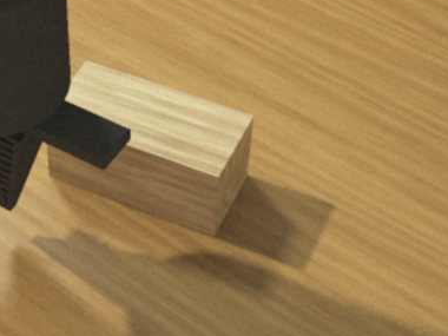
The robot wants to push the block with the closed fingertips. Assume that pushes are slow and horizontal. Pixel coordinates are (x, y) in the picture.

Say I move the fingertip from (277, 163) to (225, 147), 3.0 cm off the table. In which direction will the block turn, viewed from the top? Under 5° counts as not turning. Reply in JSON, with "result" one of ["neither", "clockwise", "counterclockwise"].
{"result": "neither"}
